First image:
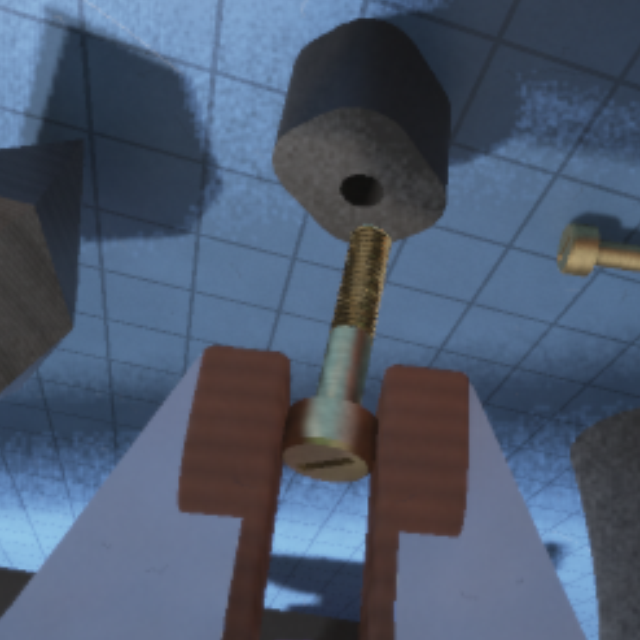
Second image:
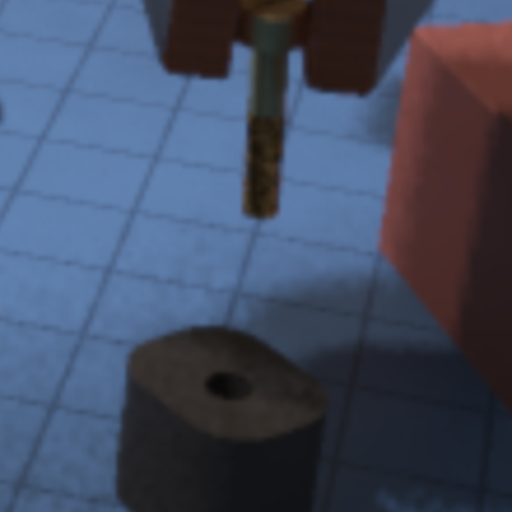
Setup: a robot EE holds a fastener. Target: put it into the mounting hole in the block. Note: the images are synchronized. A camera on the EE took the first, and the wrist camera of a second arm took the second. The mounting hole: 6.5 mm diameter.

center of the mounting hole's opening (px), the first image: [361, 191]
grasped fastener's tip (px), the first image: [371, 238]
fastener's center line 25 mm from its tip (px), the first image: [333, 423]
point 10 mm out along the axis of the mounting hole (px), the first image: [354, 243]
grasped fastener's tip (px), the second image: [260, 211]
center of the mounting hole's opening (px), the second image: [228, 386]
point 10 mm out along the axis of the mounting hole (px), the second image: [237, 319]
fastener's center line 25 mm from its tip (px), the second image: [271, 34]
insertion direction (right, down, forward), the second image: [-0.06, 0.90, 0.43]
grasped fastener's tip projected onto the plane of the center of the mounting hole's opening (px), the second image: [243, 339]
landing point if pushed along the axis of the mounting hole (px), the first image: [385, 129]
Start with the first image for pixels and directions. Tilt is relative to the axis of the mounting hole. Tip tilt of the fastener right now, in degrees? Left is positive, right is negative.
-3°
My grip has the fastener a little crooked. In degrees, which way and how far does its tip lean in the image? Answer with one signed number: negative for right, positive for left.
-3°
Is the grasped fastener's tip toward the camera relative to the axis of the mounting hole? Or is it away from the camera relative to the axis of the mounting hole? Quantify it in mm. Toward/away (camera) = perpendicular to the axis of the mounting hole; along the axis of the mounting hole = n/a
toward, 12 mm
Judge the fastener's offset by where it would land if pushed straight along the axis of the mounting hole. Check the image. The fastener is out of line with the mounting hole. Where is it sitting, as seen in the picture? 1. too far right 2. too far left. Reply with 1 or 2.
1
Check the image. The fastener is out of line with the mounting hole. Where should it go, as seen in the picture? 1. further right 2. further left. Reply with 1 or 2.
2
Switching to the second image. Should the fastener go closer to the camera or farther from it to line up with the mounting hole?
Closer
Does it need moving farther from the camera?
No.
